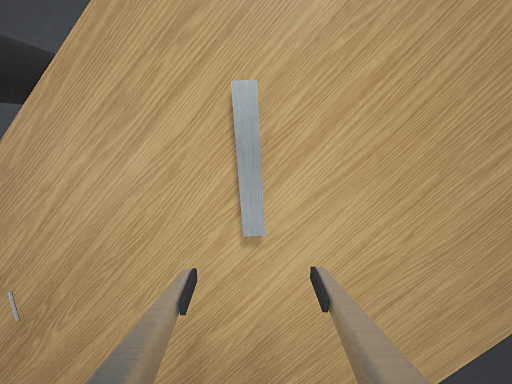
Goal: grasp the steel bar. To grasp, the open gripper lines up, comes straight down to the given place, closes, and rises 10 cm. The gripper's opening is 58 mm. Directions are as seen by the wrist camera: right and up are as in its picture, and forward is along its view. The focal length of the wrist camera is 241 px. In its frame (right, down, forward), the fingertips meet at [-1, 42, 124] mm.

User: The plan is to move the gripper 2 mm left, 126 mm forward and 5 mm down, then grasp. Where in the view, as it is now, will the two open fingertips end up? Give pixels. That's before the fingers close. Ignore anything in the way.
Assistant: [224, 237] and [280, 236]

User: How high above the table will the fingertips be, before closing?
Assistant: 7 mm

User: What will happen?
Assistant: The fingers miss it, and close on air.

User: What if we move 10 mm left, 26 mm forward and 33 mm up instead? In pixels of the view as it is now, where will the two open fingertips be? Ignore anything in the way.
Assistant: [191, 207] and [284, 205]

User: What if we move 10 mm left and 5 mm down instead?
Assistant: [178, 284] and [291, 282]
